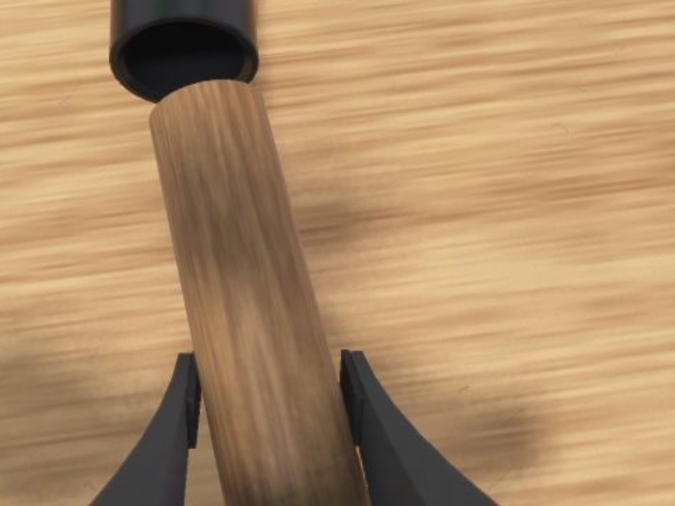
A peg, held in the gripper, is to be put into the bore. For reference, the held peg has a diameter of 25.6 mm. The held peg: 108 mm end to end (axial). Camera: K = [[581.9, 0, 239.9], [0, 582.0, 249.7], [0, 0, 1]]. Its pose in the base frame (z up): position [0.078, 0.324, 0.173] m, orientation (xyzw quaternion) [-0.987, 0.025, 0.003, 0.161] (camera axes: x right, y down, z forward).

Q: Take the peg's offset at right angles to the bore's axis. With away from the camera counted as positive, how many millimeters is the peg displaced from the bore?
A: 3.9 mm

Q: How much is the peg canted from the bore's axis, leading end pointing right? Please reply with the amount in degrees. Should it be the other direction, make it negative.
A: -10

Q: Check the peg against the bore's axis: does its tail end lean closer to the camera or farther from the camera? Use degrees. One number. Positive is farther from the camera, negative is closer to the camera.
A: 1

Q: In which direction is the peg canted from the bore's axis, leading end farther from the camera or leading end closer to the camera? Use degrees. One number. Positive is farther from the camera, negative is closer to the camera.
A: -1

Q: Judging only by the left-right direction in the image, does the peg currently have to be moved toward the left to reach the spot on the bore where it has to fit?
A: Yes

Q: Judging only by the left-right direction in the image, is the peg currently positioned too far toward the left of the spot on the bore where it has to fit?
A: No

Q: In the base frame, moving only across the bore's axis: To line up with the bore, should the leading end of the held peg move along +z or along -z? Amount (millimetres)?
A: 4.2 mm +z

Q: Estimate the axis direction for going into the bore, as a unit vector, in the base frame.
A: [0.00, 1.00, 0.00]

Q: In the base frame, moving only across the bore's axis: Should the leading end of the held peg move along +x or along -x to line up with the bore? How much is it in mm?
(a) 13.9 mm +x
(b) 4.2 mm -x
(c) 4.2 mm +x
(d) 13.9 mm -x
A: b

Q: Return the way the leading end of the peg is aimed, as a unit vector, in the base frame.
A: [-0.17, 0.99, 0.03]
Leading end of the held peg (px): (206, 114)
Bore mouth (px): (185, 67)
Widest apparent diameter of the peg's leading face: 117 px
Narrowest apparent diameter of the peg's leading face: 60 px
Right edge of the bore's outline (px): (244, 67)
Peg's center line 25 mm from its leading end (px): (231, 219)
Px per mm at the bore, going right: 4.6
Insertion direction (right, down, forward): [-0.05, -0.95, 0.32]
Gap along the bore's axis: 9.4 mm
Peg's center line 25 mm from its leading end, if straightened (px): (210, 220)
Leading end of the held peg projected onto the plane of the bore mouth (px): (205, 78)
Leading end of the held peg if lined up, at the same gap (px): (185, 105)
